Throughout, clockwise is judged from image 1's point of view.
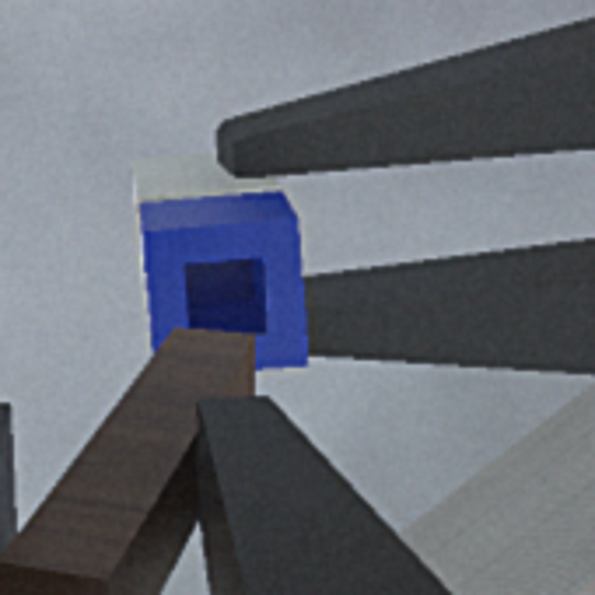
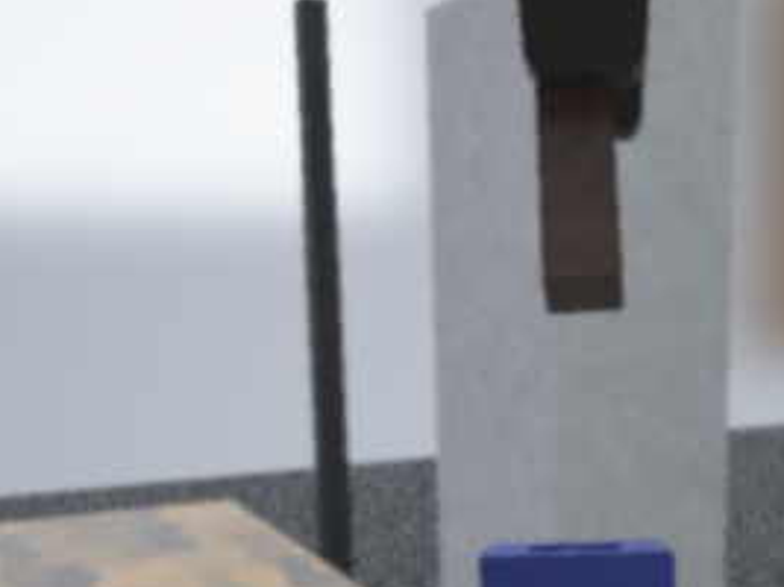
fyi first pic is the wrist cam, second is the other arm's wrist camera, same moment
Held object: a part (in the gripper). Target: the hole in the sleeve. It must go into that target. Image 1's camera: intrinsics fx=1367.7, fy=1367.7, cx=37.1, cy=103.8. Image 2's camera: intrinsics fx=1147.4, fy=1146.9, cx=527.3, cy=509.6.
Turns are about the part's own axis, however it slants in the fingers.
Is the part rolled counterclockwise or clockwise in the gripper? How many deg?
0 deg
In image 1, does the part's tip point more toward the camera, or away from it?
away
